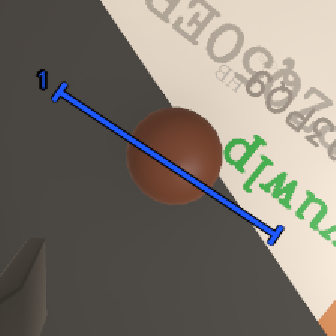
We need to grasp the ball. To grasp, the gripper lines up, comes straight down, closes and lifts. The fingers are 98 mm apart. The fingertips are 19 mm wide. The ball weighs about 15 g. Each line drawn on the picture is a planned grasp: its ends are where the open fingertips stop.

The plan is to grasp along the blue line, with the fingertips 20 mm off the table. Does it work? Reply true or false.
true
